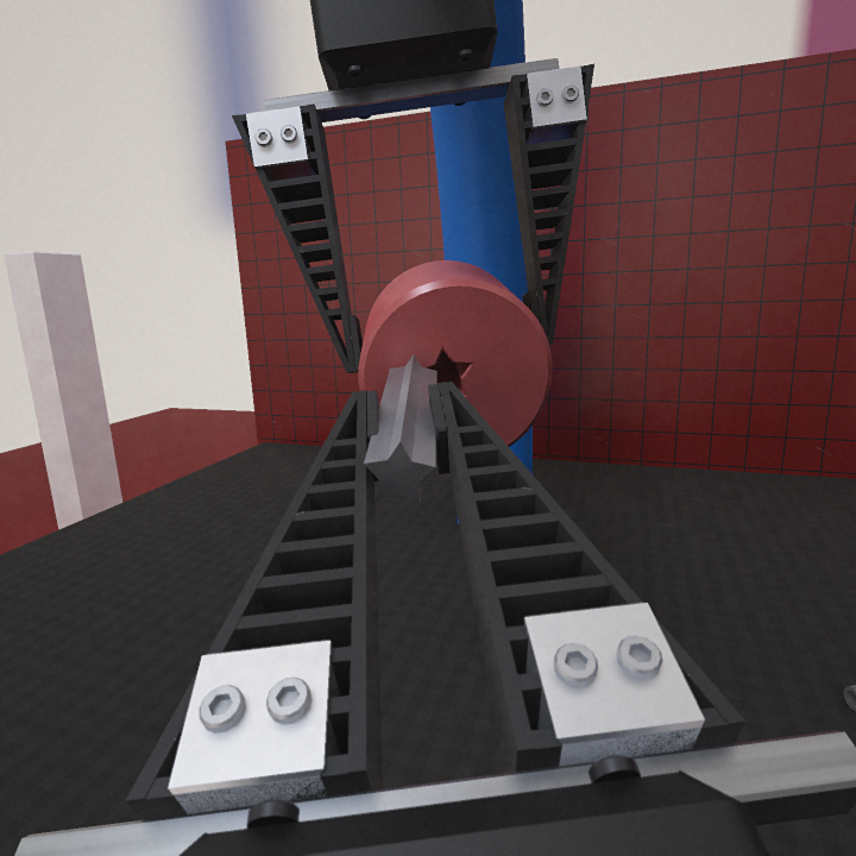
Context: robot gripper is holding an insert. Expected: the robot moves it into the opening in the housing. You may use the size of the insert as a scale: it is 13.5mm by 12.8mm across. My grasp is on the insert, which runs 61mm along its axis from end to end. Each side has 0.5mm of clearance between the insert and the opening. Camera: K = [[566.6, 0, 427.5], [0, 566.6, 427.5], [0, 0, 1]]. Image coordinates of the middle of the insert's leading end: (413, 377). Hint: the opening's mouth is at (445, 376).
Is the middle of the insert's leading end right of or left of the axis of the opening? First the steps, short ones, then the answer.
Tip at (413, 377), opening at (445, 376)
Gap along the axis ≈ 2.3 mm
Pushed straight in, it lands at (412, 374)
Its miss has a component of 32.2 px left
Scale that way ≈ 3.42 px/mm
Offset = 32.2 / 3.42 = 9.4 mm
Answer: left
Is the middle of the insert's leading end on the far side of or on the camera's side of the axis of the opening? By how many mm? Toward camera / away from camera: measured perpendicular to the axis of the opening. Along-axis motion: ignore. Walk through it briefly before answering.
Tip at (413, 377), opening at (445, 376)
Gap along the axis ≈ 2.3 mm
Pushed straight in, it lands at (412, 374)
Its miss has a component of 7.9 px towards the camera
Scale that way ≈ 3.26 px/mm
Offset = 7.9 / 3.26 = 2.4 mm
Answer: camera's side, 2.4 mm
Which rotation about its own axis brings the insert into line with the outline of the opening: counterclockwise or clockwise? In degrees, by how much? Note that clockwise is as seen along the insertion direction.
counterclockwise, 10°
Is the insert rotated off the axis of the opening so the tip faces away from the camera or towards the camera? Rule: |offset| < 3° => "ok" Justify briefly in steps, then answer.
If it were straight, the insert would be seen about 18° from end-on
It's seen about 18° from end-on
Its tail end leans 18 - 18 = 0°
Answer: ok
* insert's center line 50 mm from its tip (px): (402, 450)
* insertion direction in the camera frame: [-0.06, -0.39, 0.92]
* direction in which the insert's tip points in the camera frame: [0.02, -0.39, 0.92]
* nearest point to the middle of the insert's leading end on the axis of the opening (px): (446, 378)
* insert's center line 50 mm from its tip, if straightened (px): (420, 451)
